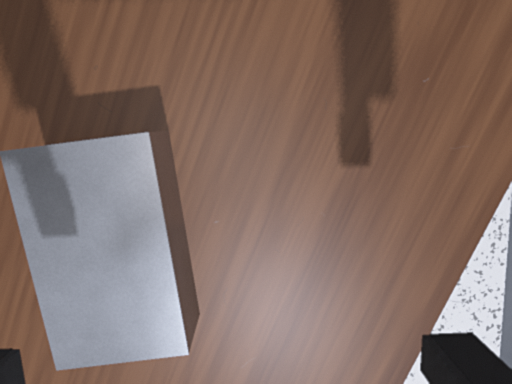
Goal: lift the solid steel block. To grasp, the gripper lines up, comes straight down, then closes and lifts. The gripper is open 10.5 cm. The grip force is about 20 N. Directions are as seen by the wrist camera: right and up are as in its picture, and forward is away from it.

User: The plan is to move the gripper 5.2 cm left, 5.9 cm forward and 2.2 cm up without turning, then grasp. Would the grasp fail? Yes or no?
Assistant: No
